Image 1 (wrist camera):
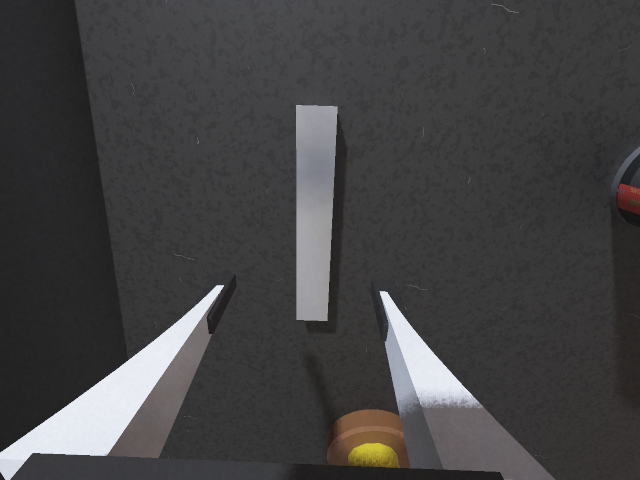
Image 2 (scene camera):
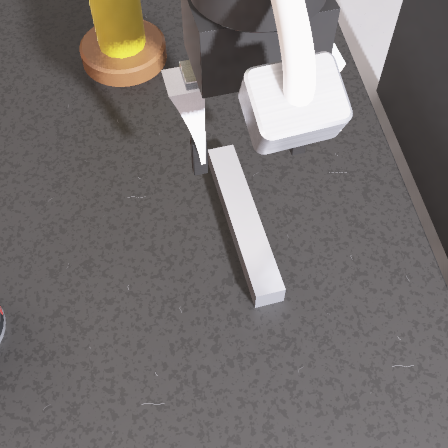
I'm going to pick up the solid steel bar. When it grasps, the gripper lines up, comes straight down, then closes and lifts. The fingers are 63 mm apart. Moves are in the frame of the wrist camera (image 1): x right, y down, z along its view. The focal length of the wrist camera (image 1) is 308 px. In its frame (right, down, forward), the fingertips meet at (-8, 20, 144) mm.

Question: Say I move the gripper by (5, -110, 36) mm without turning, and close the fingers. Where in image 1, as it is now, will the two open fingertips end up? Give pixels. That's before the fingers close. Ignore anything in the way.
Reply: (261, 83) and (368, 87)

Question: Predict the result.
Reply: The fingers miss it, and close on air.
